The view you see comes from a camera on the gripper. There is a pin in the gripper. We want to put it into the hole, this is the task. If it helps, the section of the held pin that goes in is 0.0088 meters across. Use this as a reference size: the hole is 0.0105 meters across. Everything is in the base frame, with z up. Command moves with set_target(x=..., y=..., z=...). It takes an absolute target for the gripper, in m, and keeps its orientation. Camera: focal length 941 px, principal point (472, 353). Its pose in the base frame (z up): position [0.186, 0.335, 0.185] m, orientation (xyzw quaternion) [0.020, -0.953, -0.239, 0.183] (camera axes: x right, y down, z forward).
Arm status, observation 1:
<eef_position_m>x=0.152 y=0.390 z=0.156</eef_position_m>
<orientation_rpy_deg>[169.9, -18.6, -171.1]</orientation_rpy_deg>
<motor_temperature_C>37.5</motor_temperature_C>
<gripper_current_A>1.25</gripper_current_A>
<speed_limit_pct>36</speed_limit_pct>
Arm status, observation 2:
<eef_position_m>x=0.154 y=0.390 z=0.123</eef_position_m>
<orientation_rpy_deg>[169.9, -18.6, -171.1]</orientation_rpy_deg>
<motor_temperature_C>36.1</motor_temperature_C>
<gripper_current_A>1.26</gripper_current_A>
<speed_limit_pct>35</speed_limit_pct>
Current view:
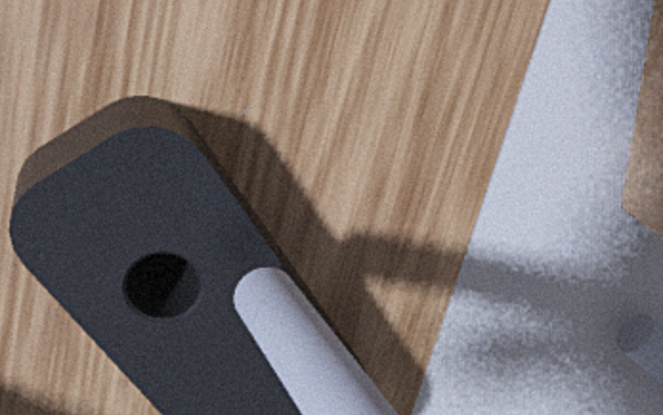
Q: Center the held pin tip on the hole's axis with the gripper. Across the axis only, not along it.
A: set_target(x=0.167, y=0.393, z=0.123)
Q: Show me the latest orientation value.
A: [169.9, -18.6, -171.1]
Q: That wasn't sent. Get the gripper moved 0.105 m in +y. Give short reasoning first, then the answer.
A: Now at x=0.154 y=0.390 z=0.123
Move by x=0.000 y=0.105 z=0.000
x: 0.154 + 0.000 = 0.154
y: 0.390 + 0.105 = 0.495
z: 0.123 + 0.000 = 0.123
So: set_target(x=0.154, y=0.495, z=0.123)
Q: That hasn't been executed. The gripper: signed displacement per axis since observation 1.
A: x=0.002 y=0.000 z=-0.033
